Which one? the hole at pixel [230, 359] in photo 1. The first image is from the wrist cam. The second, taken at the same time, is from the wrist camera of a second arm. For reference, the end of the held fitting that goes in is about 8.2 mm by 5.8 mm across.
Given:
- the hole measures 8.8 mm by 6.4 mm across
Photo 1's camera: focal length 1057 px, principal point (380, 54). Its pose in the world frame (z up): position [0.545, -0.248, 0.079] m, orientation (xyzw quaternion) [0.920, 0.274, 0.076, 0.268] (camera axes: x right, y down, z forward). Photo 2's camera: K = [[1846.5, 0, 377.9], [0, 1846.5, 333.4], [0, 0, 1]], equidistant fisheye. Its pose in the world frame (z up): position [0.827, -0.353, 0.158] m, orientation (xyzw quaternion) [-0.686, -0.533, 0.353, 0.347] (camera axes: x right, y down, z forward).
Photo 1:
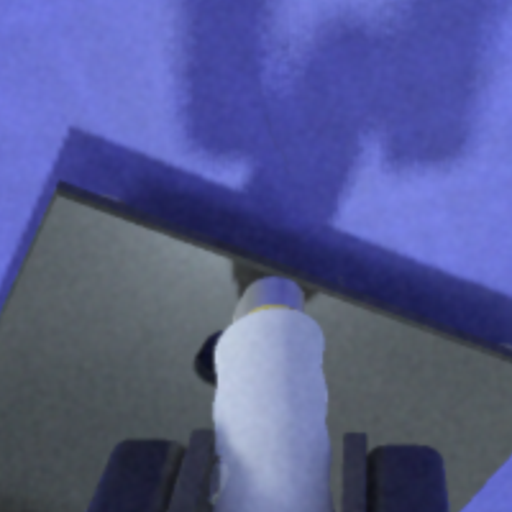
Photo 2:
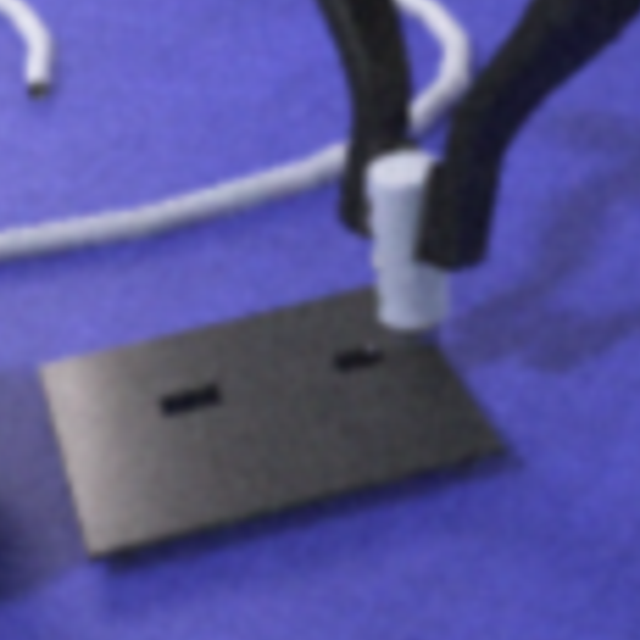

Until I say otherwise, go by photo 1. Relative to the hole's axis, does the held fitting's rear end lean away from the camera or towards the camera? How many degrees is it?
away, 2 degrees

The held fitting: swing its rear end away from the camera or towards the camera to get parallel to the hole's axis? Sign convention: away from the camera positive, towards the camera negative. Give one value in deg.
-2

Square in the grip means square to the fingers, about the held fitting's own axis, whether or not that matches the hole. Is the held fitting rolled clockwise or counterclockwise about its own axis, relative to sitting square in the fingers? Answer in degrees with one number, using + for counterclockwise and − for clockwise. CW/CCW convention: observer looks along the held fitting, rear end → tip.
-23

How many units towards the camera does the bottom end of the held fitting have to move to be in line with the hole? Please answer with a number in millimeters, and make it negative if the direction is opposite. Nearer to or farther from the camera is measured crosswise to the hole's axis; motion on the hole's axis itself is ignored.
-10

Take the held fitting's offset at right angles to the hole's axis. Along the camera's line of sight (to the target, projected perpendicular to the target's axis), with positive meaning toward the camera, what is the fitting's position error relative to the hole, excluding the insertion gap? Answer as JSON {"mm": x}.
{"mm": 10}

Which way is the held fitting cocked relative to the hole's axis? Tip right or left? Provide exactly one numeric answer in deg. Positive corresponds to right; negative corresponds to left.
-7

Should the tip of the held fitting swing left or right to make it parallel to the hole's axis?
right
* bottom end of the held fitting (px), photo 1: (268, 304)
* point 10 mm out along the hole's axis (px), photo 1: (217, 443)
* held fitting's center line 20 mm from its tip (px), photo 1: (272, 495)
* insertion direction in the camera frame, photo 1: [0.01, -0.54, 0.84]
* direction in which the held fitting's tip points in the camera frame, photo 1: [-0.10, -0.58, 0.81]
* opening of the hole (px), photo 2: (358, 358)
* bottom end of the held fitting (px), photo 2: (417, 336)
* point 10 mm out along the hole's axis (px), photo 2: (350, 304)
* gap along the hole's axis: 1 mm
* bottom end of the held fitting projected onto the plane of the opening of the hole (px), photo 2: (418, 342)
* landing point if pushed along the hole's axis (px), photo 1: (269, 295)
